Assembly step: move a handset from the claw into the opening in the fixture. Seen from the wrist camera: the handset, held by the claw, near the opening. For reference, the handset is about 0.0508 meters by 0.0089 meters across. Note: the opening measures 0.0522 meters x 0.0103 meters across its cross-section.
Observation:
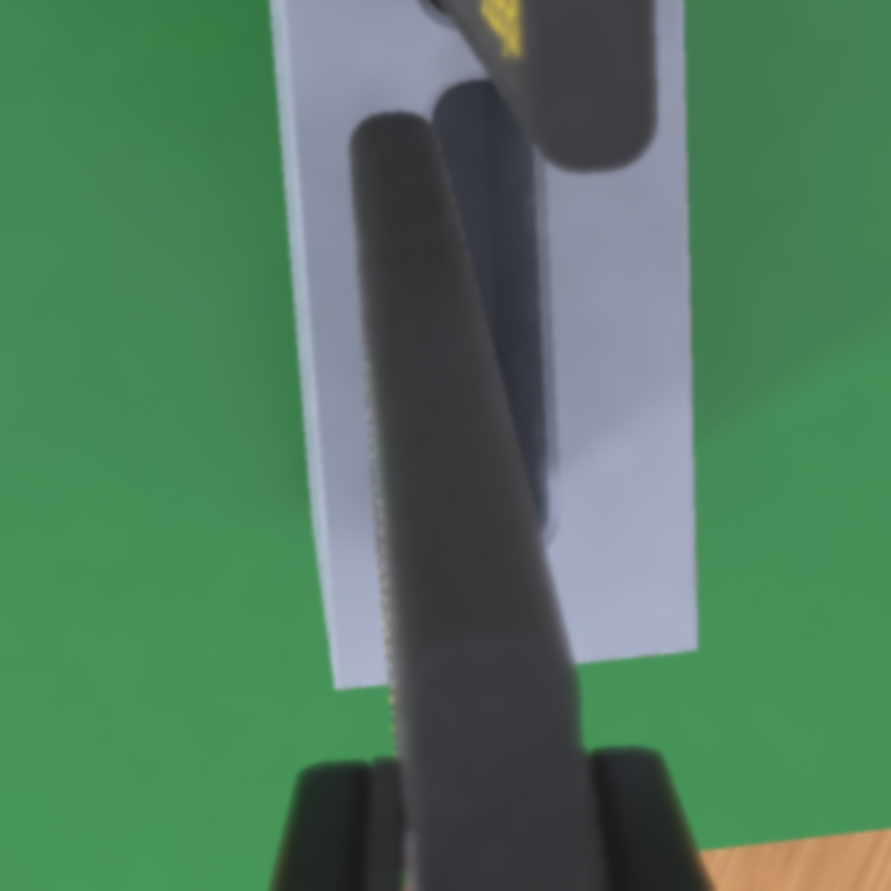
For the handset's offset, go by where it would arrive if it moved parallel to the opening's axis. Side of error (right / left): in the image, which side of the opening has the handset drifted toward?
Left

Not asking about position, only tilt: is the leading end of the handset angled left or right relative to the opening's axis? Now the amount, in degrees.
right, 3.2 deg

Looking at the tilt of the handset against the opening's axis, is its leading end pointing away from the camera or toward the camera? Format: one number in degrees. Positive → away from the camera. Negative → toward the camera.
-1.1

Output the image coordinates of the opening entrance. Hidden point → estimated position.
(493, 326)

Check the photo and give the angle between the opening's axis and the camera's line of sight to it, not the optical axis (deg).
21.3 deg

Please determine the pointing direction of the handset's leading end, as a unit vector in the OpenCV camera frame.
[-0.06, -0.31, 0.95]

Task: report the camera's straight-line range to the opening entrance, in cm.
20.6 cm

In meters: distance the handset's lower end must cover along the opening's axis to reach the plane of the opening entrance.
0.0051 m

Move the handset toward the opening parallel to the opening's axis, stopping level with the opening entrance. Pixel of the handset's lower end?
(402, 335)

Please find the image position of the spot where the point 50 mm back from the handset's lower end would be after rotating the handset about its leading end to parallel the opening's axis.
(475, 579)

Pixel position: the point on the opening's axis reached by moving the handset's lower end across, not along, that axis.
(500, 343)

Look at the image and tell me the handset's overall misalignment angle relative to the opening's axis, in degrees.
3.4 deg
